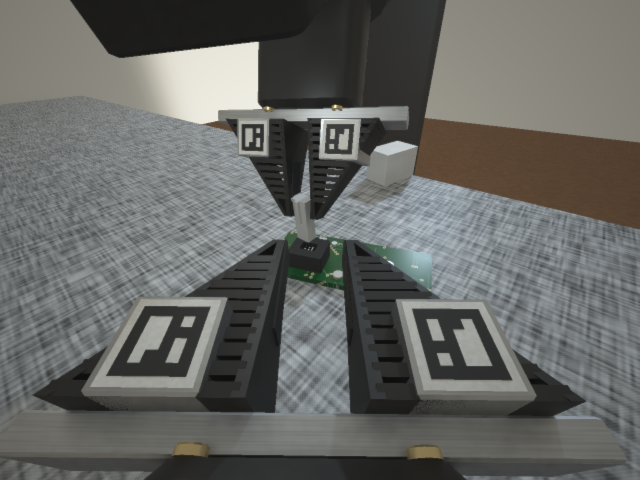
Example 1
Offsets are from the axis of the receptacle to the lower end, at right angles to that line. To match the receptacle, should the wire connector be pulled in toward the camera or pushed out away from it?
Pushed out
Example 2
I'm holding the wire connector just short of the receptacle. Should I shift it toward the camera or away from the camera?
I should shift it away from the camera.
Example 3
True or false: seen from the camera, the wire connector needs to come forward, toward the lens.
False
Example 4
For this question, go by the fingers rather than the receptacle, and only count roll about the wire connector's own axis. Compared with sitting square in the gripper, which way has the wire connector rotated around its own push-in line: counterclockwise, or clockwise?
It has rotated clockwise, by 23 degrees.
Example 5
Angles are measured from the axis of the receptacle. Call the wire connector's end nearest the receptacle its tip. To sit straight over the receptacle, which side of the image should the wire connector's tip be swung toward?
Left
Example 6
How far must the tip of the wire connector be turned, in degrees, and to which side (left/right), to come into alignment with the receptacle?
2 degrees, left
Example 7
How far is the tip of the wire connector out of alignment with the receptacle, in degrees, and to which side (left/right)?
2 degrees, right
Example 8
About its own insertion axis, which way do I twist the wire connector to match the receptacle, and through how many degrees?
Counterclockwise, through 23 degrees.
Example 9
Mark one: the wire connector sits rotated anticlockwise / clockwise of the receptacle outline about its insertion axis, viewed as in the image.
clockwise
